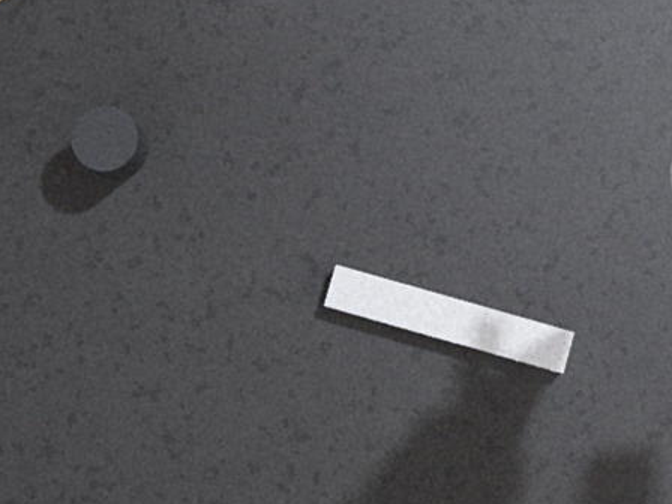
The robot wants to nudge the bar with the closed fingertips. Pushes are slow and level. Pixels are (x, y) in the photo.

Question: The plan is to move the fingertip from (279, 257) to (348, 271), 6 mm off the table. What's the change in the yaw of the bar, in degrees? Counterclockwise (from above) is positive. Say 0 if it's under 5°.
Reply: 0
